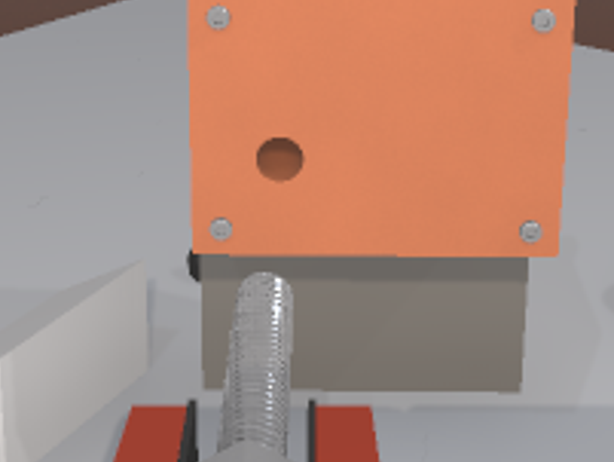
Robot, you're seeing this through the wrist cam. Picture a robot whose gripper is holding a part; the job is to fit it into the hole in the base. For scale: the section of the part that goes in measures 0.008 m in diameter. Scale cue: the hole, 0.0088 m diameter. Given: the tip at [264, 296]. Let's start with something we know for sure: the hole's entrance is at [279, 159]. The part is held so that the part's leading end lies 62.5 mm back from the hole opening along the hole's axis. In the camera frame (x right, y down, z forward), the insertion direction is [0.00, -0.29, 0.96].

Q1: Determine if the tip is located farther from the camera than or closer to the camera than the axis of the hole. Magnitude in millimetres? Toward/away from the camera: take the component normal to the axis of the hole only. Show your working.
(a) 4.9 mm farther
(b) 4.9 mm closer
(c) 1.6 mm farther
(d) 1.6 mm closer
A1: Tip at [264, 296], hole at [279, 159]
Gap along the axis ≈ 62.5 mm
Pushed straight in, it lands at [277, 134]
Its miss has a component of 24.9 px closer to the camera
Scale that way ≈ 5.11 px/mm
Offset = 24.9 / 5.11 = 4.9 mm
Answer: b
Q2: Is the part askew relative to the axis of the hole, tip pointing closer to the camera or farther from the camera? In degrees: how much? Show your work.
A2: If it were straight, the part would be seen about 28° from end-on
It's seen about 28° from end-on
Its tail end leans 28 - 28 = 0°
Answer: 0°
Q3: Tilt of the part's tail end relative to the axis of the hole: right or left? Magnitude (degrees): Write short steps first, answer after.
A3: Tip at [264, 296]
30 mm back along its center line: [254, 418]
If it were straight, that would be at [254, 418]
The difference has a component of 0.0 px right
At about 8.62 px/mm, that's 0.0 / 8.62 = 0.0 mm
Its tail end leans asin(0.0 / 30) = 0° that way
Answer: 0°
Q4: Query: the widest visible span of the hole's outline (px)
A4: 48 px
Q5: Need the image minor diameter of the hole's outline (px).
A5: 44 px
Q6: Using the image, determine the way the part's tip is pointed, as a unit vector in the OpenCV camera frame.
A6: [0.00, -0.29, 0.96]
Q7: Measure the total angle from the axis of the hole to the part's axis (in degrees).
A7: 0°
